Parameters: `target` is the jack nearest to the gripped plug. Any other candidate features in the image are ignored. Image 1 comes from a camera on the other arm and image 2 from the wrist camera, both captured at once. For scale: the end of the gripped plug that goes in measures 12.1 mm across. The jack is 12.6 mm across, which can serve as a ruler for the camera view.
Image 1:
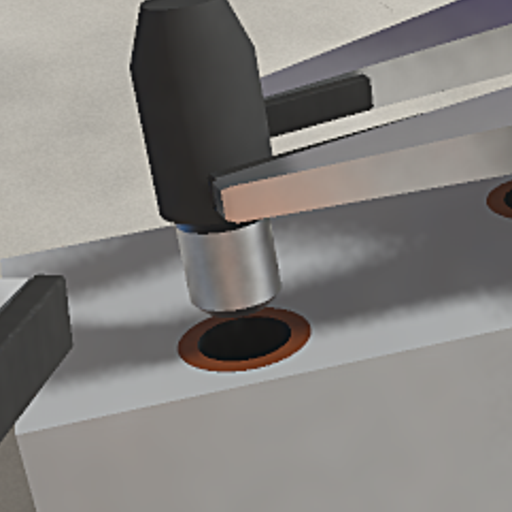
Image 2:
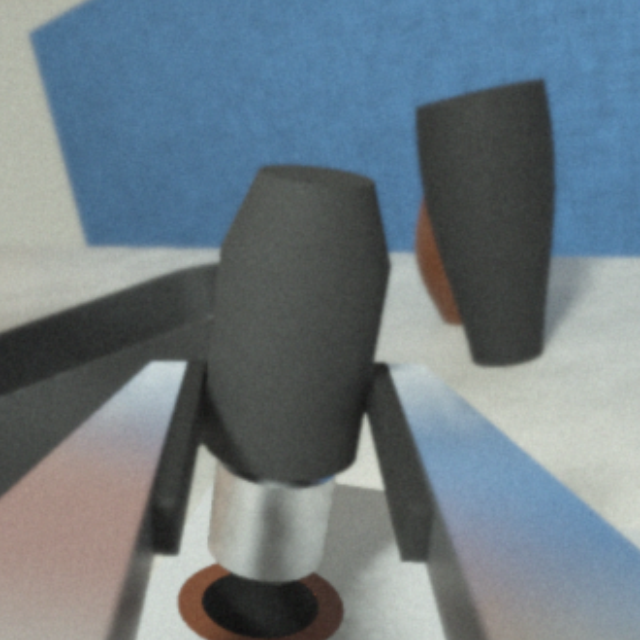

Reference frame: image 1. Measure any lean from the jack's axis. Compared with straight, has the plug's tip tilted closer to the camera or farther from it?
Closer to the camera.
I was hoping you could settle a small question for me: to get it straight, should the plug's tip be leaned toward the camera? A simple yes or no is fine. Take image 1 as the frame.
No
